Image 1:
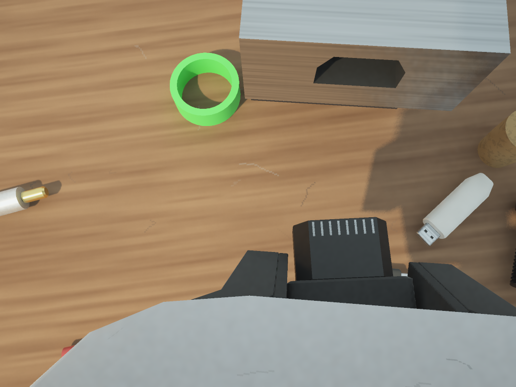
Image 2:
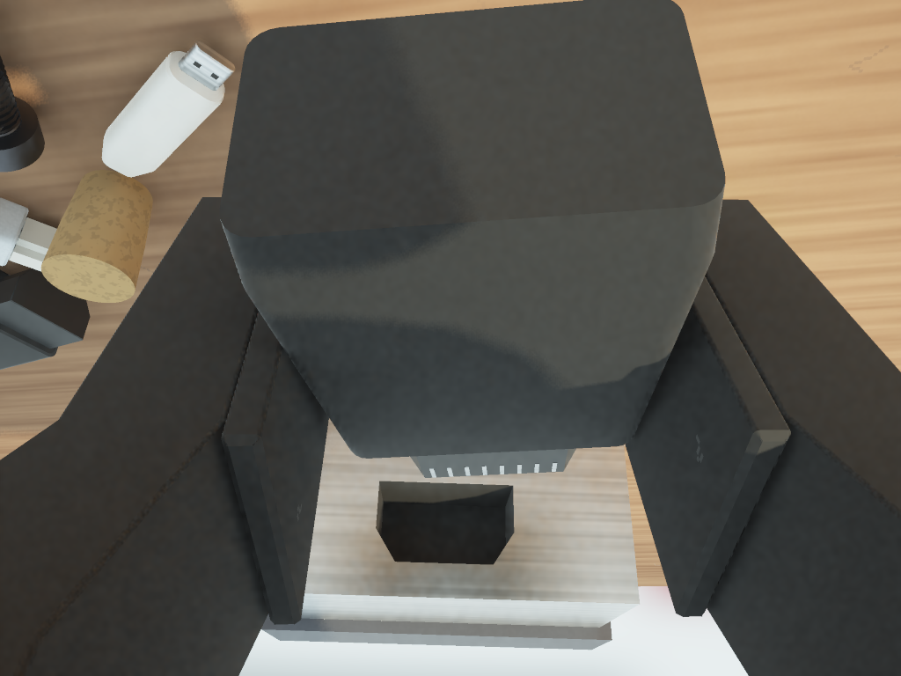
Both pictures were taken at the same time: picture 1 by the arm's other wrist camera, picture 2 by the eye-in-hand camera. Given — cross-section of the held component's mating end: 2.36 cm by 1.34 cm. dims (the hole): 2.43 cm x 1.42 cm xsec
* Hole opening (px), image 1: (359, 72)
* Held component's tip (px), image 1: (338, 223)
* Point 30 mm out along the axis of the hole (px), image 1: (358, 175)
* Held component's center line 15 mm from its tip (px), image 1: (344, 283)
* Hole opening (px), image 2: (445, 522)
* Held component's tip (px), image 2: (491, 422)
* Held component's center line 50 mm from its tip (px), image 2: (465, 132)
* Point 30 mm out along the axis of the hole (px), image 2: (450, 466)
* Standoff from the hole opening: 43.0 mm
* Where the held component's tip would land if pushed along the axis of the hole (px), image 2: (471, 515)
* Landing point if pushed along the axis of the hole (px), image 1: (342, 74)

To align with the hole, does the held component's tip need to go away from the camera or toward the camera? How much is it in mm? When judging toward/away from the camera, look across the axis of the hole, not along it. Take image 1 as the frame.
Toward, 0.5 mm

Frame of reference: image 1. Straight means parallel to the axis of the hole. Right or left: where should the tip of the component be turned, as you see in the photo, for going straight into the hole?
right

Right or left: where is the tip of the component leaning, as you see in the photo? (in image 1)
left

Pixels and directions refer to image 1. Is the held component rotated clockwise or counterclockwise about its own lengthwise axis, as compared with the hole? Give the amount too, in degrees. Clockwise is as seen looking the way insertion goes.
Counterclockwise, 3 degrees

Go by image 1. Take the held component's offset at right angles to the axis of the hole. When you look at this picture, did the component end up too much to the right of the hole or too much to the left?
left

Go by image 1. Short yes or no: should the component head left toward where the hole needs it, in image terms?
No
